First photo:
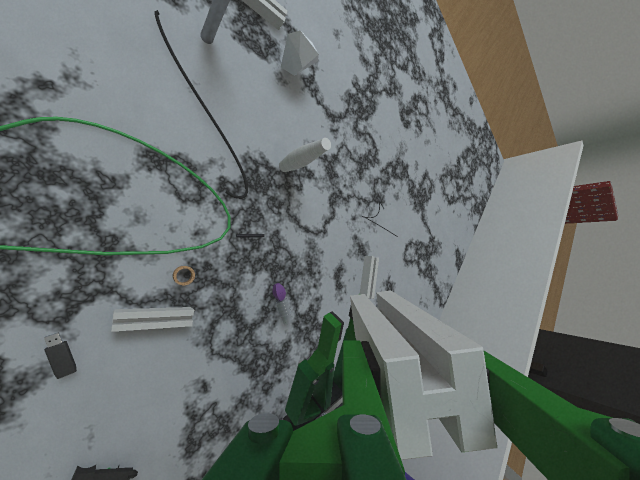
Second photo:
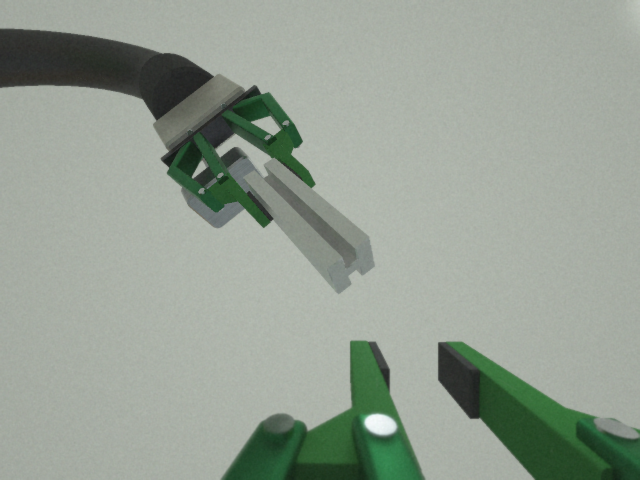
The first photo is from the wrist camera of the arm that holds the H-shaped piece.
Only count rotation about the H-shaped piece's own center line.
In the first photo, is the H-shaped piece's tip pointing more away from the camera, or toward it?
Away
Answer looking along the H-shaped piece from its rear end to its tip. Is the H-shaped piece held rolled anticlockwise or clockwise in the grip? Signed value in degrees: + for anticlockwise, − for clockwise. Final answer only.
+8
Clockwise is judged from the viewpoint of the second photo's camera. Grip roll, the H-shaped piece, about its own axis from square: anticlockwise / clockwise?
Clockwise
